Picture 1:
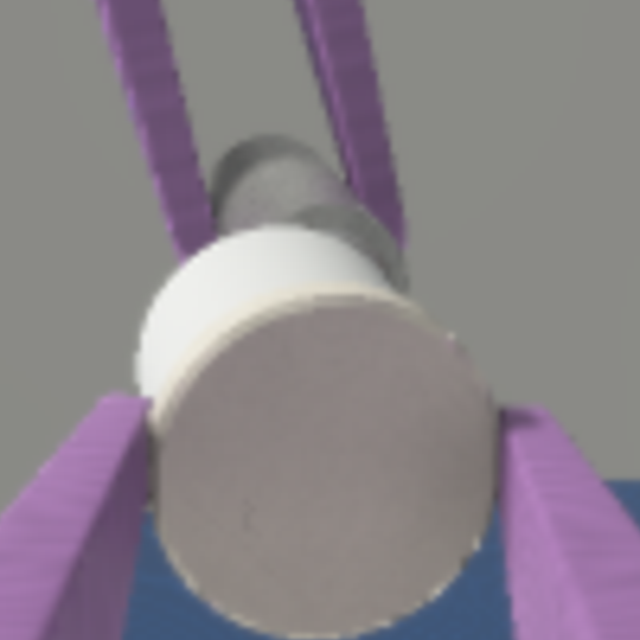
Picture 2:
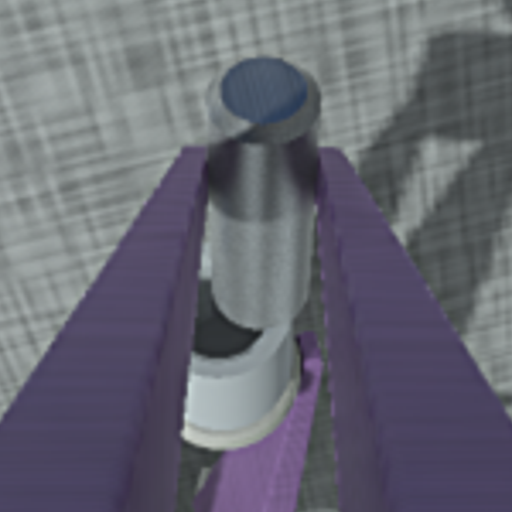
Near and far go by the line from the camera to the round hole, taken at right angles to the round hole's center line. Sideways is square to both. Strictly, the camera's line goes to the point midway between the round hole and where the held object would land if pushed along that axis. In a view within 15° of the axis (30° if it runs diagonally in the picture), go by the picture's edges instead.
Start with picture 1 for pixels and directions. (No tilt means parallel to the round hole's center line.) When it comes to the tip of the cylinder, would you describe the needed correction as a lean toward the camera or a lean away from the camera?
Away

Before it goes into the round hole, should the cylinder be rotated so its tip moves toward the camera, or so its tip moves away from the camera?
It should be rotated so its tip moves away from the camera.

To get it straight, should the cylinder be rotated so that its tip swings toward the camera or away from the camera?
Away from the camera

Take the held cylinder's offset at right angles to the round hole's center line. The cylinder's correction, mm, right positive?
-6.5 mm
